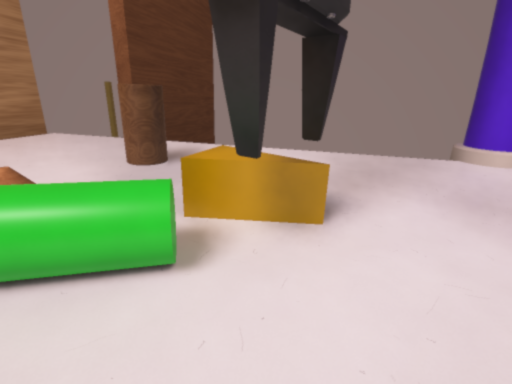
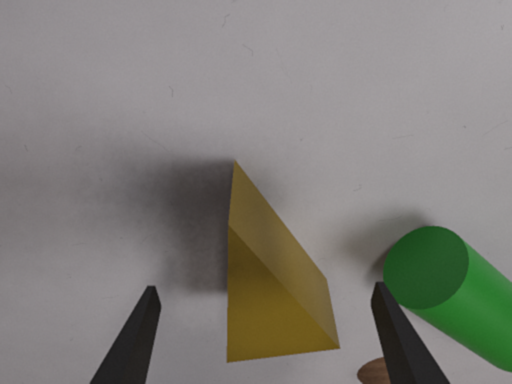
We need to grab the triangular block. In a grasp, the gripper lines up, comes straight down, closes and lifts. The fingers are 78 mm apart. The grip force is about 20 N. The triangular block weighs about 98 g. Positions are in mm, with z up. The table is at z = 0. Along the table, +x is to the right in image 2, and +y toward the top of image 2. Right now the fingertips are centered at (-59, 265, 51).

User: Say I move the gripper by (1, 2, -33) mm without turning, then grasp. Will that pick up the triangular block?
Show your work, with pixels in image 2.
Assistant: Open fingertips: (177, 228) and (357, 225)
Their height above the table: 18 mm
Way in: clear.
The fingers overlap it by 24 mm from their tips.
Width at the pads: 20 mm
Once gripped, the pads press on it about 20° from head-on.
Weight: about 98 g
Center of mass: (267, 283), 36 mm horizontally from the middle of where it's gripped
The pads can hold that.
Answer: Yes.
